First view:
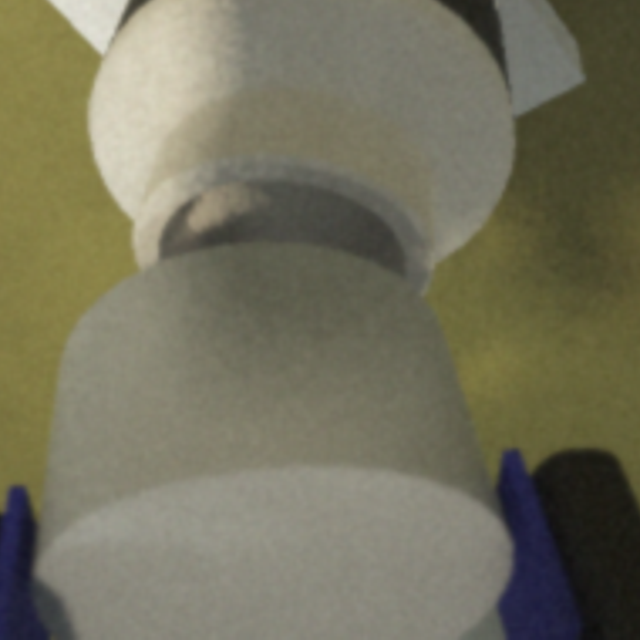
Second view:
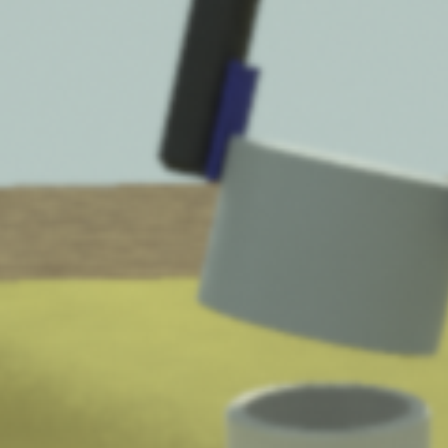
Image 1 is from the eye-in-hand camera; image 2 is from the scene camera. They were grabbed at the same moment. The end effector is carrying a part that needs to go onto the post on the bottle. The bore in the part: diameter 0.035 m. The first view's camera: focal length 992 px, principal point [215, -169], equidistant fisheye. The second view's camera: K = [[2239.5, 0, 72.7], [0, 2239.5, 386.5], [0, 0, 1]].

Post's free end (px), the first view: [281, 267]
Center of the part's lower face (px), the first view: [255, 385]
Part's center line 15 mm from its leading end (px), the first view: [265, 498]
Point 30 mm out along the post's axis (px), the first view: [241, 505]
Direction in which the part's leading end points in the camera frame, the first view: [-0.03, -0.25, 0.97]
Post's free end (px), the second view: [327, 406]
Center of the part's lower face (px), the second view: [316, 326]
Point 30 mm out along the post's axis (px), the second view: [326, 225]
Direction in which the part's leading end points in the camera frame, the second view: [-0.21, 0.97, 0.16]
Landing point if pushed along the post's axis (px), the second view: [316, 411]
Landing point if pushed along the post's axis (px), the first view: [272, 285]
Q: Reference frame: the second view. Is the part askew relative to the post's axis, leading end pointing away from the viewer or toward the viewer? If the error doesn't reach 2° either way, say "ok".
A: Toward
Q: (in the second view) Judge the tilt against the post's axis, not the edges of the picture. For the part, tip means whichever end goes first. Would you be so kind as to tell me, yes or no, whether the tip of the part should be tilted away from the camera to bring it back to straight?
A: Yes
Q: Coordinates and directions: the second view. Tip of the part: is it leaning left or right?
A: Left.
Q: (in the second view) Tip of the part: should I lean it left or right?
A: Right.
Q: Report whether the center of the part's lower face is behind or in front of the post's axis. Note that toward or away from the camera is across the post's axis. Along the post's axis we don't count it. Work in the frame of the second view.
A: In front
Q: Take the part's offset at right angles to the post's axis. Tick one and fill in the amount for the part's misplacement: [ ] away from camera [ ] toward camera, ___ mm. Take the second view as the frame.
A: Toward camera, 2.9 mm
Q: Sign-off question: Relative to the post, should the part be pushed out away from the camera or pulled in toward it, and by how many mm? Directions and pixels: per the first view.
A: In toward the camera, 3.3 mm
